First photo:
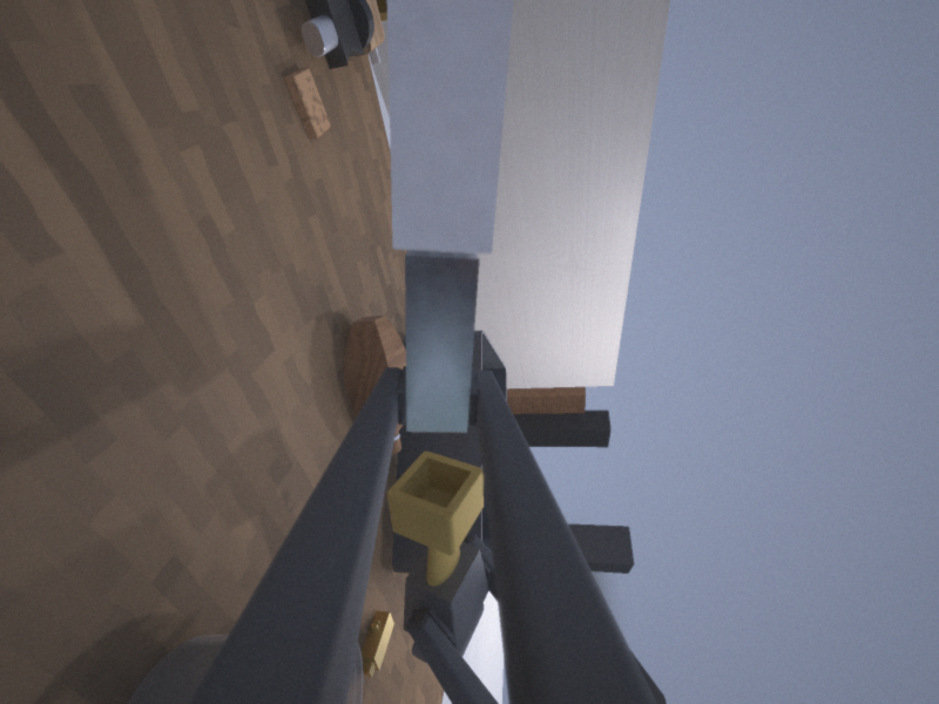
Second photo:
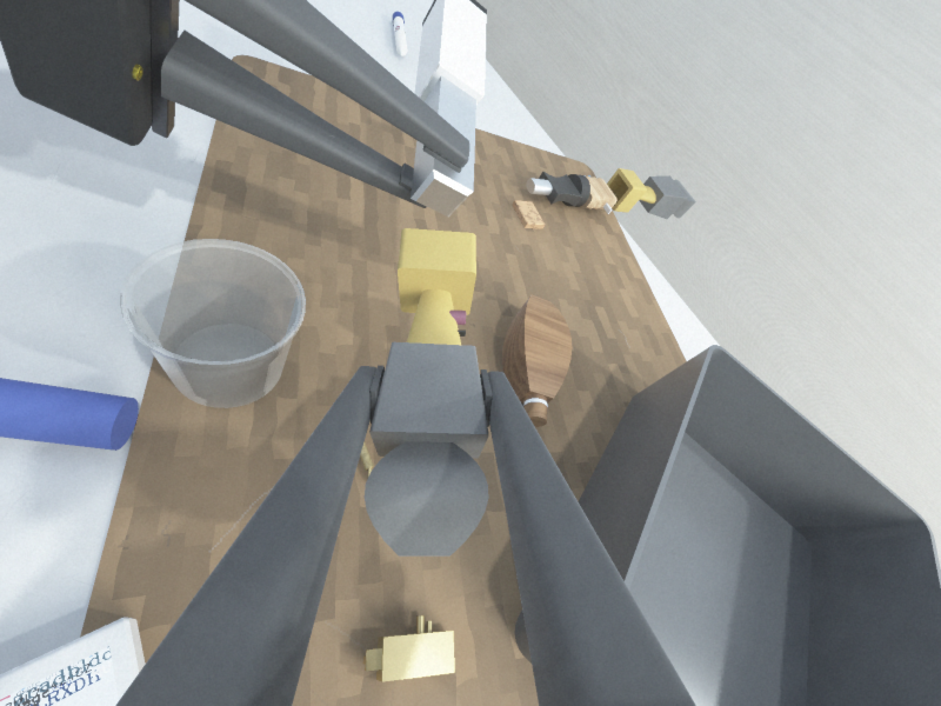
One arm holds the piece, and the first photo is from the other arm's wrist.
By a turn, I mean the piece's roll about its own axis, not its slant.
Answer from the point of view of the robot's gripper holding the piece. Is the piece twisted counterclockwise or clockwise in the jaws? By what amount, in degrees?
0.0°
